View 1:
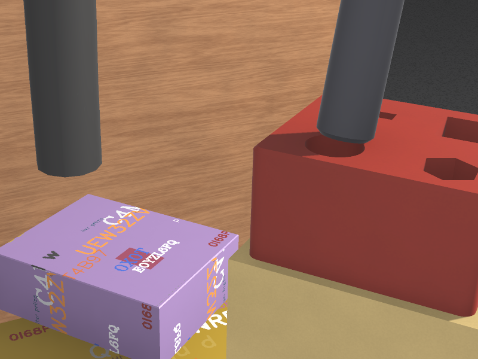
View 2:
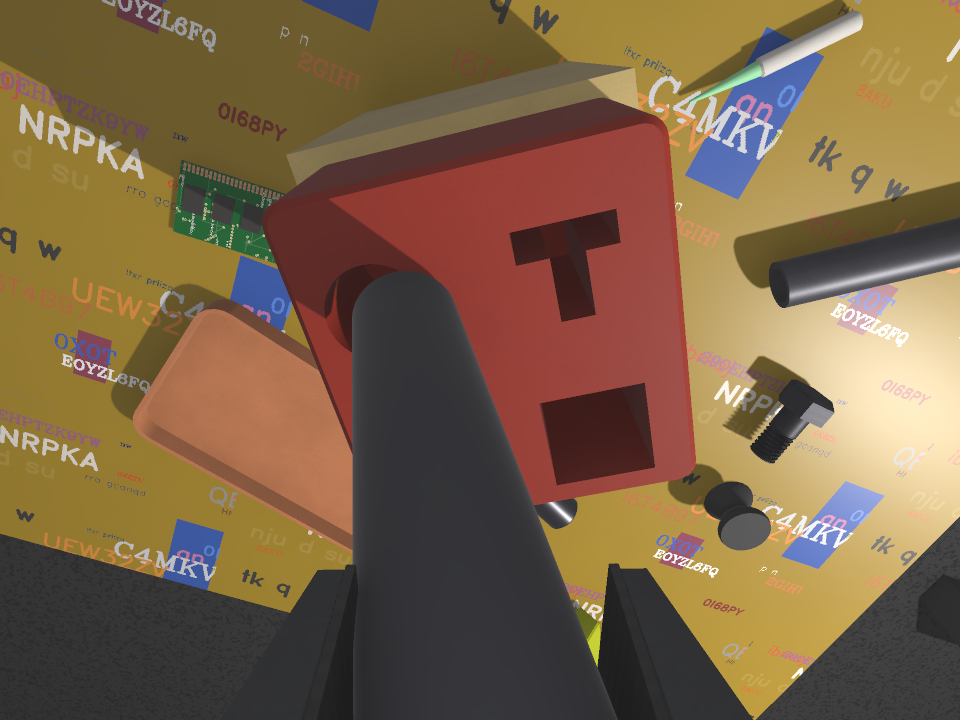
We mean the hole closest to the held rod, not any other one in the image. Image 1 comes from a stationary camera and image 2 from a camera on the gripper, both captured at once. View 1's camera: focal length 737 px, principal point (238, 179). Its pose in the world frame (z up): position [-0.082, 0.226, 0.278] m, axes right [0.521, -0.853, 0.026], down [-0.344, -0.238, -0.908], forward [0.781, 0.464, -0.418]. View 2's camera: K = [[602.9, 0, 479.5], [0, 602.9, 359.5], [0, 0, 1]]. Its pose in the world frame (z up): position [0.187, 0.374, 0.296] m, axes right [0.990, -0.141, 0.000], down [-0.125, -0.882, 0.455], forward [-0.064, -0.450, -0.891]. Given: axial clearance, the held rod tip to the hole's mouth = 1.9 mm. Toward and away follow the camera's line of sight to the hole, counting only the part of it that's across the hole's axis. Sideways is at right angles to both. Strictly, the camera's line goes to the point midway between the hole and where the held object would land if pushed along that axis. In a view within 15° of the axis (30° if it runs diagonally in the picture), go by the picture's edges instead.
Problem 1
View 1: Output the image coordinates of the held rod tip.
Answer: (344, 136)
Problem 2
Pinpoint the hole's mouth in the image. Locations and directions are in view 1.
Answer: (334, 145)
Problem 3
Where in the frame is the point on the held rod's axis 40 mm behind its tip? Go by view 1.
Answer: (366, 31)
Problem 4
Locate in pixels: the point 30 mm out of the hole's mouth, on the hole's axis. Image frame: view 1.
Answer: (341, 68)
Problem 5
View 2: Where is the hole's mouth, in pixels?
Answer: (376, 313)
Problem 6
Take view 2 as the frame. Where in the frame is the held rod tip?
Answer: (404, 317)
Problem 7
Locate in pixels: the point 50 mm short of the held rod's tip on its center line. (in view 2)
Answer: (431, 457)
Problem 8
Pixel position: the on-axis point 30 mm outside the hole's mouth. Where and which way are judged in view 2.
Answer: (349, 380)
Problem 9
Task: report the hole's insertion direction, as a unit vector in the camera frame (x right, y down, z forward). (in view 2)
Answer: [0.00, -0.45, 0.89]
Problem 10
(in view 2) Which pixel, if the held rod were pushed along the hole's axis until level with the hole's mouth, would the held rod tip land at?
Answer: (405, 313)
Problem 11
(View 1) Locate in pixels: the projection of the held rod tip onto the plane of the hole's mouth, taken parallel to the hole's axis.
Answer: (343, 141)
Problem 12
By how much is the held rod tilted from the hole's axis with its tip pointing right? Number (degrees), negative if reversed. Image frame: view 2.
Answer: -10
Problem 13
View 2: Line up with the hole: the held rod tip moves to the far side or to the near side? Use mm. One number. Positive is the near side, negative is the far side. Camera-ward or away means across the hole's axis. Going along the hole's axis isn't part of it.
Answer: -2.3
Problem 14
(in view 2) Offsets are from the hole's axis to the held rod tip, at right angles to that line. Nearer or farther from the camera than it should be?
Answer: nearer
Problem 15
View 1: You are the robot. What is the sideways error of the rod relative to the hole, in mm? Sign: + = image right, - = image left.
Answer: +3.3 mm
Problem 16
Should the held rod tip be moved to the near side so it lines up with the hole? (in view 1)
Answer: Yes
